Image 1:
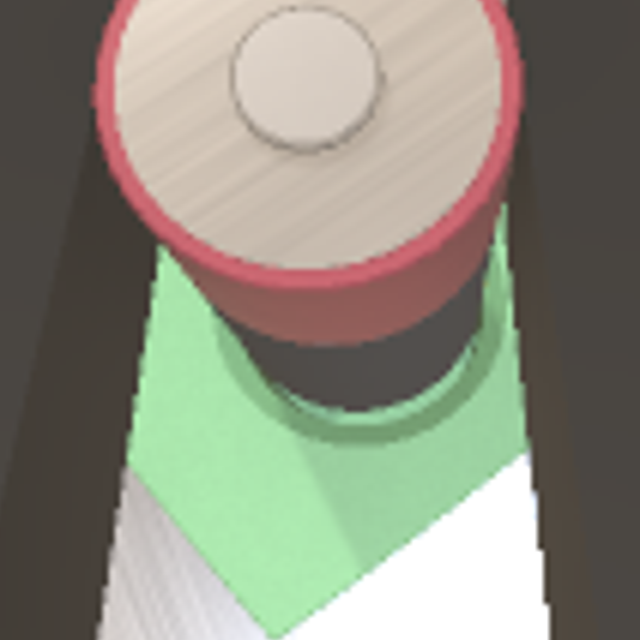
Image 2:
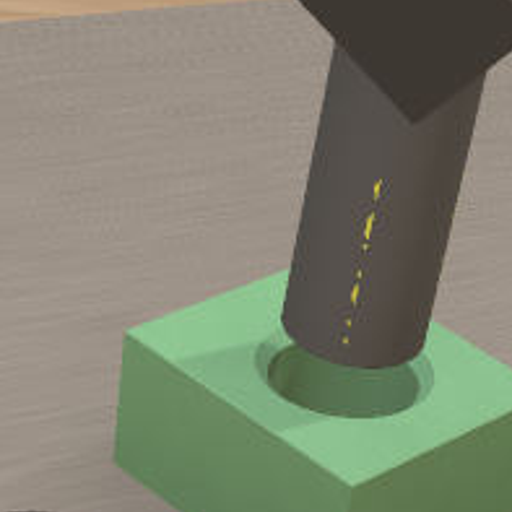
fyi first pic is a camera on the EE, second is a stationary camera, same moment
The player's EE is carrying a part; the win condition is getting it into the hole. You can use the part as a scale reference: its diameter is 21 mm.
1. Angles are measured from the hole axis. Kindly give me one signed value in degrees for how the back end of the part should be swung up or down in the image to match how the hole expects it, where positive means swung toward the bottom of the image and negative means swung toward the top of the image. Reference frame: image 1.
+3°
